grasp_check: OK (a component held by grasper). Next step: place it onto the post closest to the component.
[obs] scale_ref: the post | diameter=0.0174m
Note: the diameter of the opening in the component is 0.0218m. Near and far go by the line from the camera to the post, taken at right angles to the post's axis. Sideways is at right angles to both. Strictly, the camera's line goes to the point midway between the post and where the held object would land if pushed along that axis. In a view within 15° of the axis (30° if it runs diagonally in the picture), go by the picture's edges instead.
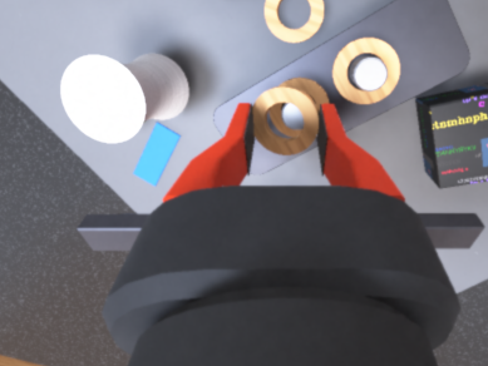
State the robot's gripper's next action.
Swing the component's back end 5 deg to the right, pivoting on its leading end. Move the component 4.5 mm to the right and 3.8 mm nearer to the camera. Then push it straight on.
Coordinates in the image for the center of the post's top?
(296, 115)
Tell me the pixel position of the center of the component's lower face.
(286, 119)
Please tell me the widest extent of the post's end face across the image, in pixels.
28 px
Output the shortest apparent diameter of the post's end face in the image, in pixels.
27 px
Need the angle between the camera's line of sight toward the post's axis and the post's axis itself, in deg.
15 deg
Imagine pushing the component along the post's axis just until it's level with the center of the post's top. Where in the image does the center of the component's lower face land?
(286, 118)
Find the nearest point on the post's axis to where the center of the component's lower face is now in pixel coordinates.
(296, 116)
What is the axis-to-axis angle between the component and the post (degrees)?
6 deg
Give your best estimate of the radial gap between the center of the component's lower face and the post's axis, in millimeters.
5.9 mm
